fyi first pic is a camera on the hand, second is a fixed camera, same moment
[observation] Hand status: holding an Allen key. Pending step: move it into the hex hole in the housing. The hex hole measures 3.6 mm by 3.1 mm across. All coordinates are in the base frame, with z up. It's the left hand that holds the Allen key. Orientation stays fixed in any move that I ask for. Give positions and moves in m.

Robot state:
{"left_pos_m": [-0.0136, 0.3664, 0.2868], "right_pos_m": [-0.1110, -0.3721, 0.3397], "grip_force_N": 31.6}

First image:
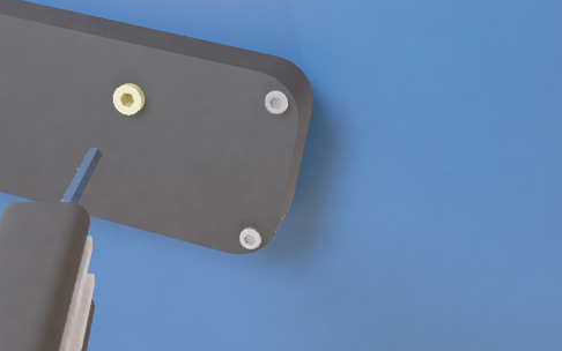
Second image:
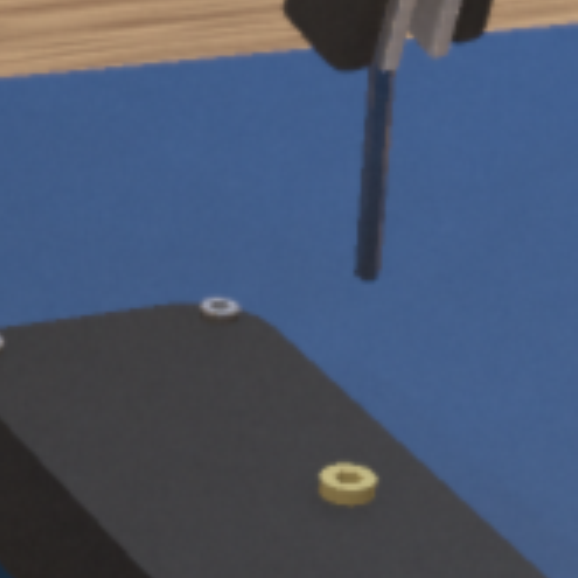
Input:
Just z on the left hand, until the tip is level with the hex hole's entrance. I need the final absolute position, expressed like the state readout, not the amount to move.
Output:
[-0.0136, 0.3664, 0.2575]
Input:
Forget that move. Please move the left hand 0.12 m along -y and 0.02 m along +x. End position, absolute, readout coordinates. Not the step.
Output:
[0.0064, 0.2464, 0.2868]
